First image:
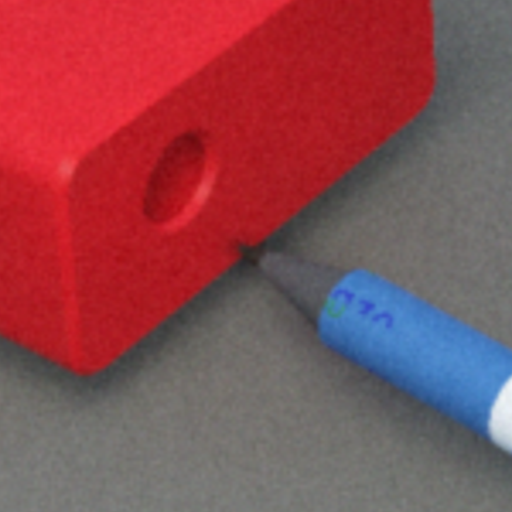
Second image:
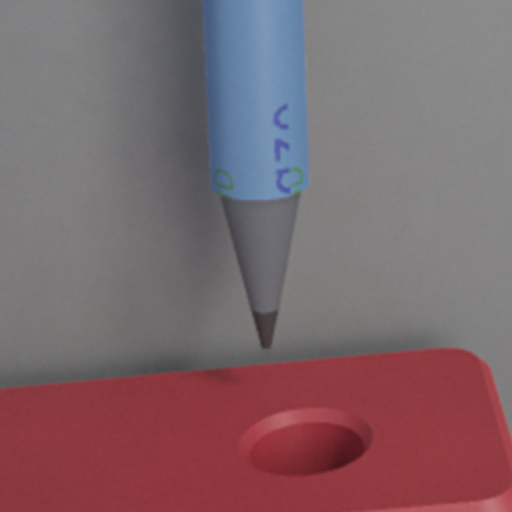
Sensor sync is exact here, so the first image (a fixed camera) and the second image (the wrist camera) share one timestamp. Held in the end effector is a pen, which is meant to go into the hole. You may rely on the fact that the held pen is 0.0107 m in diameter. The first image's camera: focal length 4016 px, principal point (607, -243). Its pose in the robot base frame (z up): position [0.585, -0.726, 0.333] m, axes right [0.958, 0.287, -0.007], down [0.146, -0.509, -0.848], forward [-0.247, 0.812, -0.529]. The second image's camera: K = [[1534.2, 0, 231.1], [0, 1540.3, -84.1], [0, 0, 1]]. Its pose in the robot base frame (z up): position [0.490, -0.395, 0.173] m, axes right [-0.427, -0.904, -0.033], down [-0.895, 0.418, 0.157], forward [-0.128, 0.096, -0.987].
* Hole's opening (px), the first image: (180, 181)
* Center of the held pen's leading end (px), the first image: (240, 247)
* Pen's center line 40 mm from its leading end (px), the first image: (480, 383)
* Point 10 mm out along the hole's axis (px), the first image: (242, 210)
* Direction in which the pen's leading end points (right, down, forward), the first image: [-0.77, -0.34, 0.54]
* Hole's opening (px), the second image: (305, 440)
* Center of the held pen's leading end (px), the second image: (266, 347)
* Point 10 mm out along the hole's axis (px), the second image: (295, 349)
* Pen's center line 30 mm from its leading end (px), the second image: (255, 78)
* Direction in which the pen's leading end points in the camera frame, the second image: [0.04, 0.99, 0.14]
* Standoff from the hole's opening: 5.9 mm
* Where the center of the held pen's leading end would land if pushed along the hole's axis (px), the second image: (272, 398)
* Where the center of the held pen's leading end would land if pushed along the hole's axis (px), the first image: (204, 230)

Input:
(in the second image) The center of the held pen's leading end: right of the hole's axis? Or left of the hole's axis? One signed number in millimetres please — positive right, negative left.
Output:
-3.0

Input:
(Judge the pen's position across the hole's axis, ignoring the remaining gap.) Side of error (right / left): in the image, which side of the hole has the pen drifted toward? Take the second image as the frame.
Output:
Left

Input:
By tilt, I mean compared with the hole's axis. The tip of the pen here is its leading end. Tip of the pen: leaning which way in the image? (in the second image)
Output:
Left

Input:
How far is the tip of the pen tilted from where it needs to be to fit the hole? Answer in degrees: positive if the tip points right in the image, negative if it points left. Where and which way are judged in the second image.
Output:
-4°

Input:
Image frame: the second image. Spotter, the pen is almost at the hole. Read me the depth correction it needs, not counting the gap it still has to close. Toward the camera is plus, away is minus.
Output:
+10.2 mm

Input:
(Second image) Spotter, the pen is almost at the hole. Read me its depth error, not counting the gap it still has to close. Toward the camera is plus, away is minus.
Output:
-10.2 mm

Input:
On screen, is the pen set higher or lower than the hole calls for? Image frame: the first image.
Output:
lower

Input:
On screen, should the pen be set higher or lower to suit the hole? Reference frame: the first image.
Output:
higher
